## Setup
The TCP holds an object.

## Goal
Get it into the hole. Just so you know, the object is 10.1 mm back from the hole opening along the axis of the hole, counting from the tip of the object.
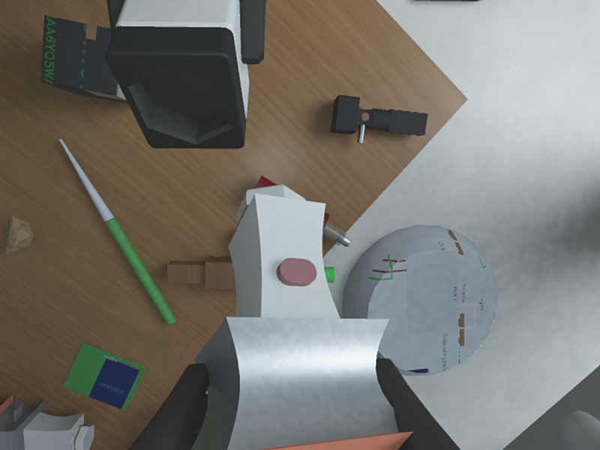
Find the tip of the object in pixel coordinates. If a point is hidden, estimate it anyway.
[271, 203]
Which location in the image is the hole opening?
[184, 108]
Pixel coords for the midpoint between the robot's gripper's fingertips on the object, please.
[290, 369]
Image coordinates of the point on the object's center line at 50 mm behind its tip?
[286, 418]
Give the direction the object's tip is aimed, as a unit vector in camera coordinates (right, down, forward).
[-0.09, -0.88, 0.46]
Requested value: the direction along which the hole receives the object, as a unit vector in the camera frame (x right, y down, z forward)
[-0.01, -0.88, 0.47]
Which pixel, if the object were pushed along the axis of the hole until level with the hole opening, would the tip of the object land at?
[272, 172]
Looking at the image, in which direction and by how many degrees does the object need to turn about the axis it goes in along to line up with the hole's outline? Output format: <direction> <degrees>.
counterclockwise 21
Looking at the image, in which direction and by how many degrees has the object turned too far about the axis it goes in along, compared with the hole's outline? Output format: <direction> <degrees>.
clockwise 21
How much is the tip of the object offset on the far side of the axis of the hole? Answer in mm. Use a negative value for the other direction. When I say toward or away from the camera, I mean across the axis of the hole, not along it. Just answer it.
18.2
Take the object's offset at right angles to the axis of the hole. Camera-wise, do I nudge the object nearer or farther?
nearer
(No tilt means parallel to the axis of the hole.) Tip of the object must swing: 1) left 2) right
2
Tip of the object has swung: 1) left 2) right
1
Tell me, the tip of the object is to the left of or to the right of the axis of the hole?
Right
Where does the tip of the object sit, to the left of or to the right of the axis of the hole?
Right
